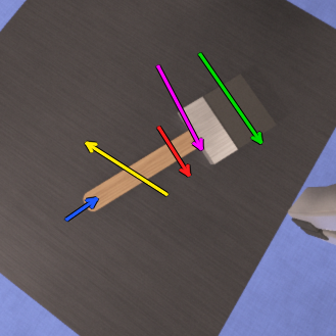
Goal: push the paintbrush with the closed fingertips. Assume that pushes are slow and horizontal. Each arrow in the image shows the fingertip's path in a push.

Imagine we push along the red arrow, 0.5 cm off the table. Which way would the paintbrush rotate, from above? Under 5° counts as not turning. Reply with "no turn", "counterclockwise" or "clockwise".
counterclockwise
